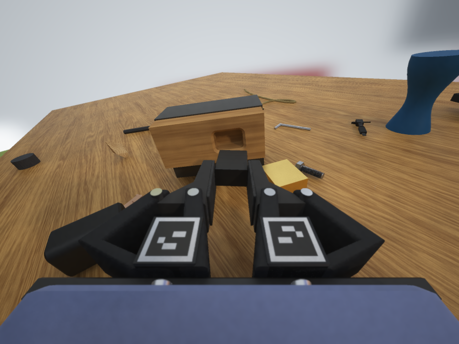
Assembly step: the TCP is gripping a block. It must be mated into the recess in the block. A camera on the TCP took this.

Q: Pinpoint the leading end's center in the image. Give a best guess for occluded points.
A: (233, 157)
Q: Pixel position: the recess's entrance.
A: (228, 141)
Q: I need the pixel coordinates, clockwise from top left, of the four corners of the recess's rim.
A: (212, 133), (242, 129), (244, 148), (216, 151)
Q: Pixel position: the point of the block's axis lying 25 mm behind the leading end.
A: (231, 177)
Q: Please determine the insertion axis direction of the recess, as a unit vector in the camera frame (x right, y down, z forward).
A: [0.00, -0.58, 0.82]
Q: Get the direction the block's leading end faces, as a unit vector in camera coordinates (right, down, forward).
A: [0.05, -0.50, 0.86]
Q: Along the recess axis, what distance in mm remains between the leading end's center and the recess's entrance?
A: 26.4 mm
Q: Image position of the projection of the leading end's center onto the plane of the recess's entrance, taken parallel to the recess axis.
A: (232, 140)
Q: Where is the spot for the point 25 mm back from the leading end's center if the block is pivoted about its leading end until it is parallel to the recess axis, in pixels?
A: (233, 180)
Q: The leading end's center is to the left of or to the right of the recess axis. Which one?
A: Right
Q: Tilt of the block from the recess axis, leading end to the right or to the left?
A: Right
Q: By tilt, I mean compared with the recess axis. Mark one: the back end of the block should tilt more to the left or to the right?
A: right
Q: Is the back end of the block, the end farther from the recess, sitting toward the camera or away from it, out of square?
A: Toward the camera
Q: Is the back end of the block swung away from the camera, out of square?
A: No
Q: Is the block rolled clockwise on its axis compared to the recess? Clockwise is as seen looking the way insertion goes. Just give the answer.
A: Yes
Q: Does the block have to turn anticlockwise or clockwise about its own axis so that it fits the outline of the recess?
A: Anticlockwise
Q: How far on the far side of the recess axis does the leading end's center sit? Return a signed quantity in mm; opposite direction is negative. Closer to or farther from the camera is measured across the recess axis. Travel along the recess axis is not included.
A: -0.5
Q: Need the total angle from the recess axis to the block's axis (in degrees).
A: 6°
